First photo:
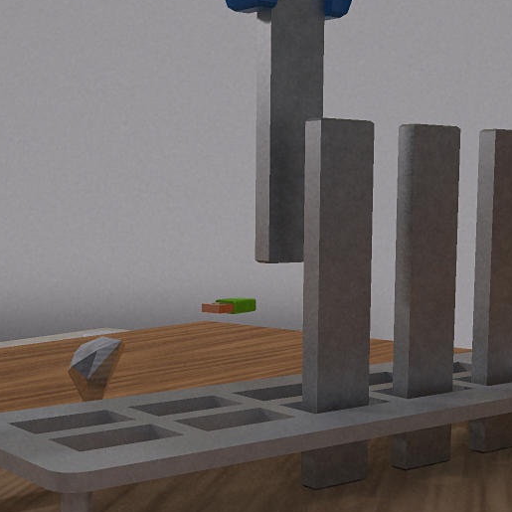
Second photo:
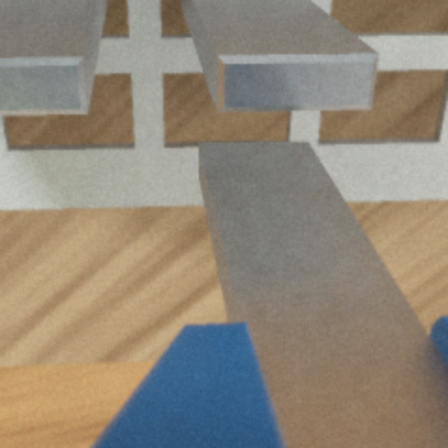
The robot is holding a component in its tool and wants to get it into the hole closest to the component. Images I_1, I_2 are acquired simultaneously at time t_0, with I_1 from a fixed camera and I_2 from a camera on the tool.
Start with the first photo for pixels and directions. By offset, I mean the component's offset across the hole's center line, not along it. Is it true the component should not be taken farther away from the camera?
No
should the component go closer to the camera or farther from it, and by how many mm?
farther from the camera, 1.0 mm
